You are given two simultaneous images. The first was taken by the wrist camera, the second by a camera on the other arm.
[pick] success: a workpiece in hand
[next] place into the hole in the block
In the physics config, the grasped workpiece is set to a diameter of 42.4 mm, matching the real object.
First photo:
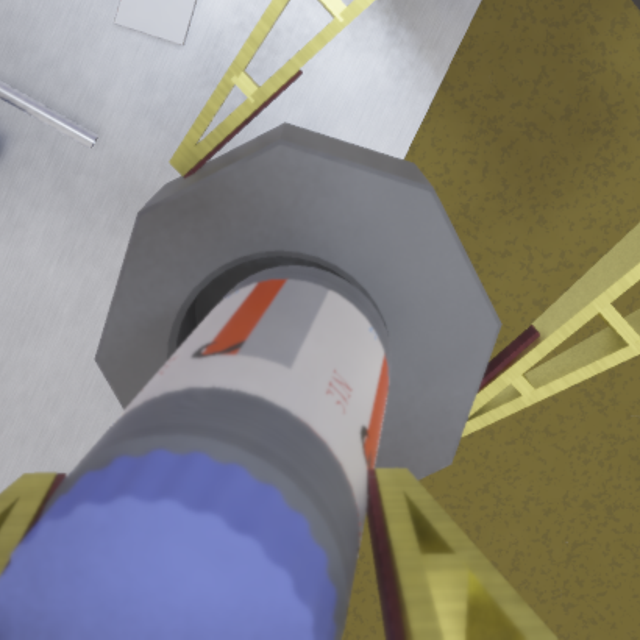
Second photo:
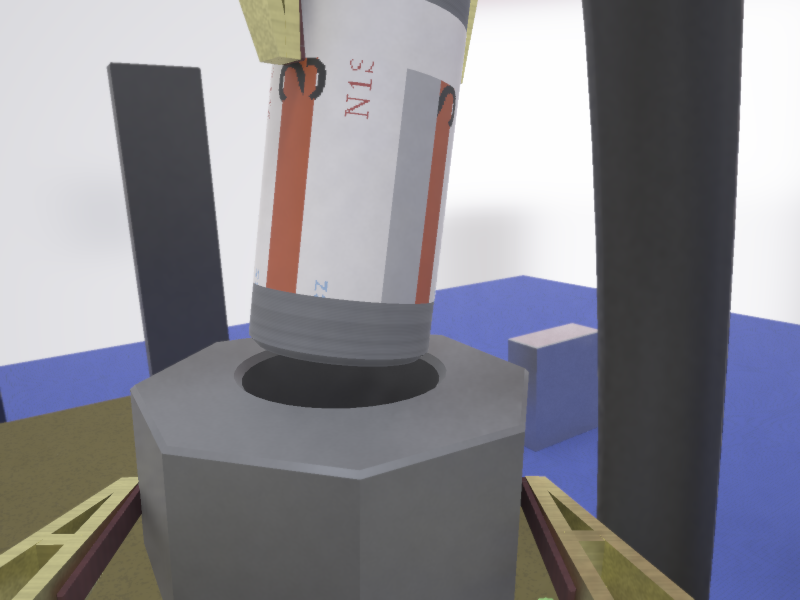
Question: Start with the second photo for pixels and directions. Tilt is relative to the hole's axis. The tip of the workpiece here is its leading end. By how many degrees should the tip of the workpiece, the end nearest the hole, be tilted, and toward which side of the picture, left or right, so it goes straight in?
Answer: 6° to the right
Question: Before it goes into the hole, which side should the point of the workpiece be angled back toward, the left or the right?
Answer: It should be angled back toward the right.
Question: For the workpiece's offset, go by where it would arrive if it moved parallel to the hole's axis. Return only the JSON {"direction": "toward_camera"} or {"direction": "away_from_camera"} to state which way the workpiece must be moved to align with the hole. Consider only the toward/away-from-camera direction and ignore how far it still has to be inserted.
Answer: {"direction": "away_from_camera"}
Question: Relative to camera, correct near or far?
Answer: Far
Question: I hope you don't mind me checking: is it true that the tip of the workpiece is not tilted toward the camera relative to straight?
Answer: No
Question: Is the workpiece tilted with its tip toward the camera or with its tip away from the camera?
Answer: It's tilted 6° with its tip toward the camera.
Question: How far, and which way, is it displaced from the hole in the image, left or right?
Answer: 0.6 mm left
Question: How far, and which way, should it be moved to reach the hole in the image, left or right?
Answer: 0.6 mm right
